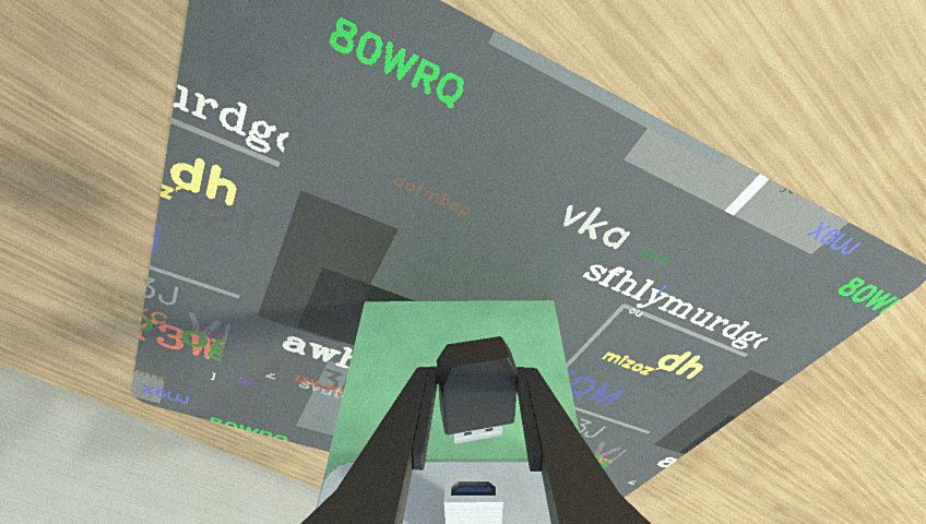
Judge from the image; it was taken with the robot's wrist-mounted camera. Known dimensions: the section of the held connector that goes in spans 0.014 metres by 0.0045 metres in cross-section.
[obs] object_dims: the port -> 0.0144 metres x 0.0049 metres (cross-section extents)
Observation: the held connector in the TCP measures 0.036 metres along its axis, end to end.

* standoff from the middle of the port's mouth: 28.3 mm
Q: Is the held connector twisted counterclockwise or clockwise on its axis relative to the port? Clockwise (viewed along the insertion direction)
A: counterclockwise
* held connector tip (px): x=476, y=433
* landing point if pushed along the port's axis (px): x=476, y=483
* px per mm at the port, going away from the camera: 3.0
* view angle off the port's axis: 28°
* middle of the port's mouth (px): x=473, y=488
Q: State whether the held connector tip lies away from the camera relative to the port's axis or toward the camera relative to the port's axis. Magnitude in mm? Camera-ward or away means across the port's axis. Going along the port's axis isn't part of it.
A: away, 1.7 mm
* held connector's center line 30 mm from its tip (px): x=476, y=365
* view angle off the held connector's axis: 33°
